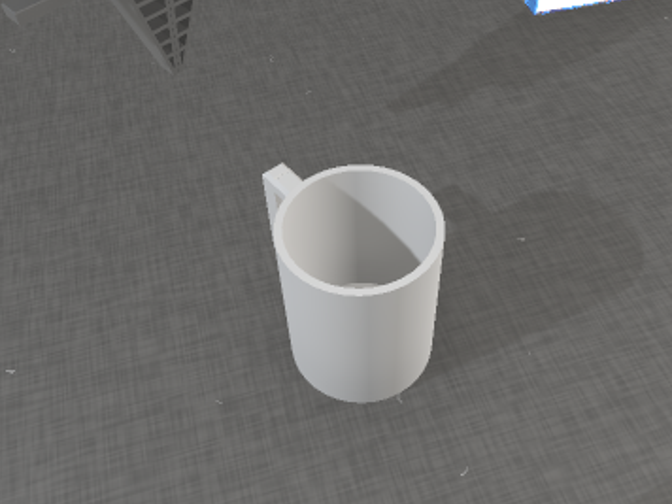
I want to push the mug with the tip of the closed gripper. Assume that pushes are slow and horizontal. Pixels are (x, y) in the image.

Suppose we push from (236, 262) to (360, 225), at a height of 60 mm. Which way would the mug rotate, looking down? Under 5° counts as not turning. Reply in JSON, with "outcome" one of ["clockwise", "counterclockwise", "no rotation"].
{"outcome": "clockwise"}

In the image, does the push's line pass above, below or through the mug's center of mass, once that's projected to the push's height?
Above it
